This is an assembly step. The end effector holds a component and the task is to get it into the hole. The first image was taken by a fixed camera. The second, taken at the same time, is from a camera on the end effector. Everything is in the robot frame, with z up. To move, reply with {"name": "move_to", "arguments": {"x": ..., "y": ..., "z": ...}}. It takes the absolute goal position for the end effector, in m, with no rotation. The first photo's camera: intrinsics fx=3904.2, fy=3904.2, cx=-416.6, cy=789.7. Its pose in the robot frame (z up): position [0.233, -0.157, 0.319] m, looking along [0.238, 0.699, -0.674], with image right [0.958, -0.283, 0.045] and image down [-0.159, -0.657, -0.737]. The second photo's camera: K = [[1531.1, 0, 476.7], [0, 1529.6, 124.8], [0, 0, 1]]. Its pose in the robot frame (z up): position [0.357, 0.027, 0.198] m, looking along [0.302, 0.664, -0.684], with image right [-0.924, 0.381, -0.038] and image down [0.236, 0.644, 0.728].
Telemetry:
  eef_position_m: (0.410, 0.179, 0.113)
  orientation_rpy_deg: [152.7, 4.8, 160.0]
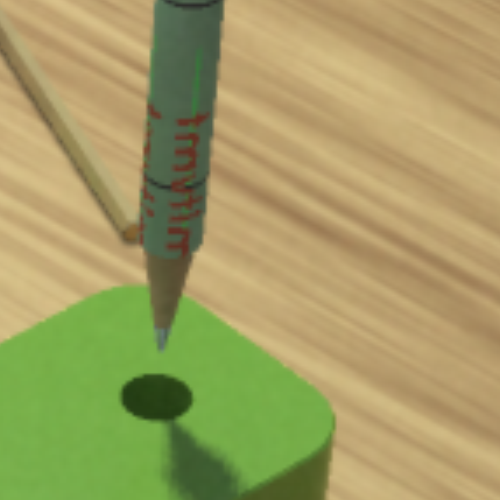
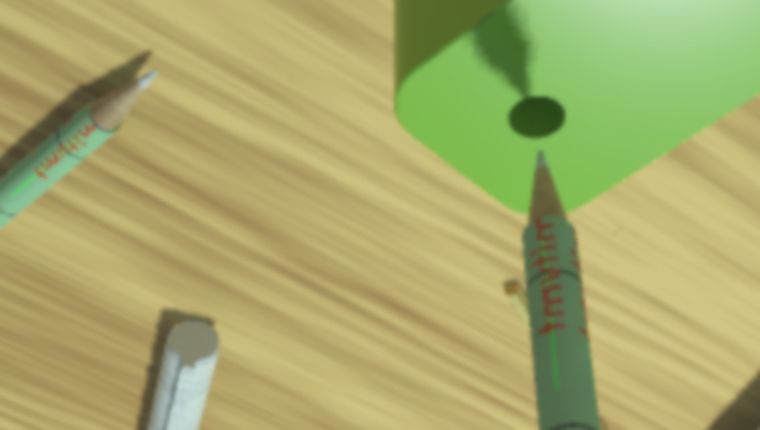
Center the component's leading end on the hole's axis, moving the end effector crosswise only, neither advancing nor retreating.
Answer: {"name": "move_to", "arguments": {"x": 0.410, "y": 0.179, "z": 0.113}}
